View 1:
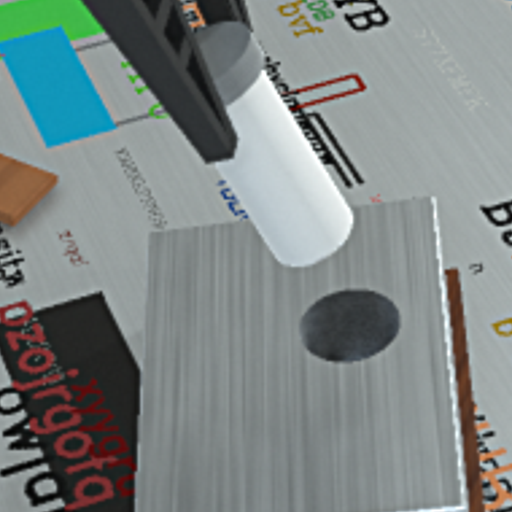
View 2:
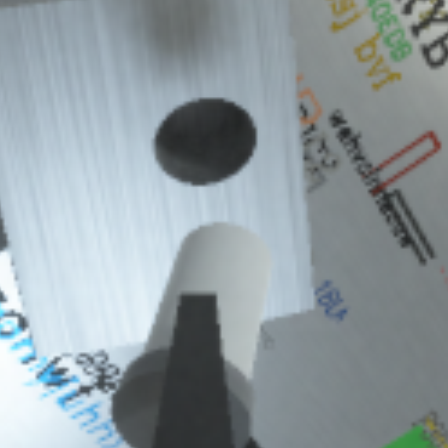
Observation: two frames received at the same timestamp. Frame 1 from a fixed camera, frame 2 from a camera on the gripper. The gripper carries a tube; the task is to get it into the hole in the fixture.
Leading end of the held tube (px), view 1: (316, 238)
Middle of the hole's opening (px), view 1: (349, 325)
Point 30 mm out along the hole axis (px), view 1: (326, 206)
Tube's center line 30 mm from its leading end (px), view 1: (234, 111)
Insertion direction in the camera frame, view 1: [0.15, 0.68, 0.72]
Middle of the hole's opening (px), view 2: (205, 142)
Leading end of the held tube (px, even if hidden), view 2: (225, 258)
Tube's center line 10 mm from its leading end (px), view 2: (216, 291)
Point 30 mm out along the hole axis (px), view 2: (238, 234)
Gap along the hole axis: 28.1 mm
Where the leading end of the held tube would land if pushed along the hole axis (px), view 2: (196, 170)
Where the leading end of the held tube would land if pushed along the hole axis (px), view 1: (338, 349)
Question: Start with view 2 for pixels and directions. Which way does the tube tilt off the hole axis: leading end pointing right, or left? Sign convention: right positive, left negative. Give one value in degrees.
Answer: 17
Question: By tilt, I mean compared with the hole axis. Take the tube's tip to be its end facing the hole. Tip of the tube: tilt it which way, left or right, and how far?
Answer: 17° to the left
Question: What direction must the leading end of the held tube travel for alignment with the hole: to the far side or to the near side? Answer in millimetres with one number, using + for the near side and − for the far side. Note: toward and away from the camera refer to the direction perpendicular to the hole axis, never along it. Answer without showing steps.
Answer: 5.4
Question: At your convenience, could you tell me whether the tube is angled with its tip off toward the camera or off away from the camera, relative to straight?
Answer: Away
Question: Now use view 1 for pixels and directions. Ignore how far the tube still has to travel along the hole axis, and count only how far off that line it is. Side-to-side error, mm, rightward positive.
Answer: -3.0 mm
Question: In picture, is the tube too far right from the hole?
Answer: No
